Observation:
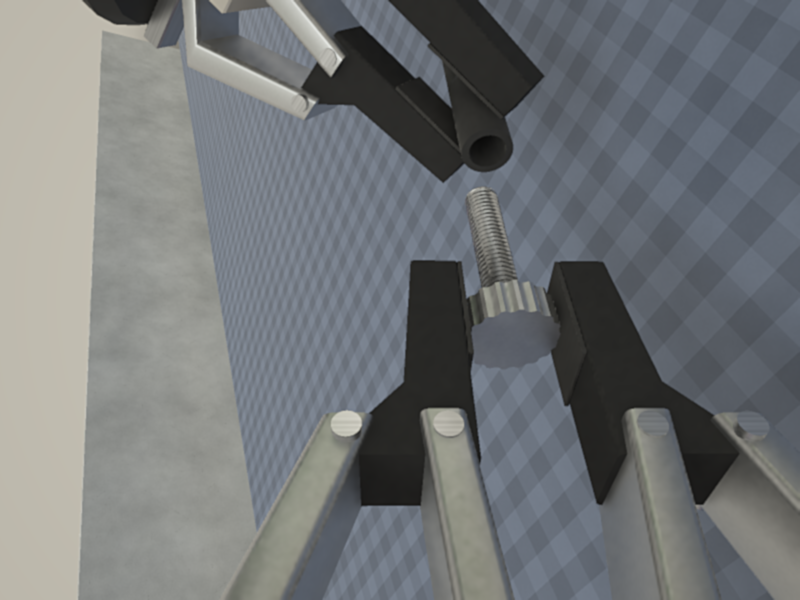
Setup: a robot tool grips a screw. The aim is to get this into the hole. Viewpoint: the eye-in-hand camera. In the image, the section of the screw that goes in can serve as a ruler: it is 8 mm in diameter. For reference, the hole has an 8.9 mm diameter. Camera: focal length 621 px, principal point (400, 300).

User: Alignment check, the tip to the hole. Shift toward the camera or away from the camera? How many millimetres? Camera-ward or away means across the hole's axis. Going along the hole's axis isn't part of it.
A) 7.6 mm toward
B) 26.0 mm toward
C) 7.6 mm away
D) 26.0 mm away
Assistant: A
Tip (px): (481, 198)
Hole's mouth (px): (487, 151)
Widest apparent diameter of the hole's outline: 38 px
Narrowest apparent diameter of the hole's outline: 30 px
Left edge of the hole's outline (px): (469, 156)
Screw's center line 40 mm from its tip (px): (509, 330)
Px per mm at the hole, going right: 4.3
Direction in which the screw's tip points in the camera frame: [-0.06, -0.76, 0.65]
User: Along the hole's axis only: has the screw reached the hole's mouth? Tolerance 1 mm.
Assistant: No
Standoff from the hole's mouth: 7.1 mm
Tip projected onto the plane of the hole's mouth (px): (476, 180)
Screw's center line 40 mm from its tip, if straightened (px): (510, 330)
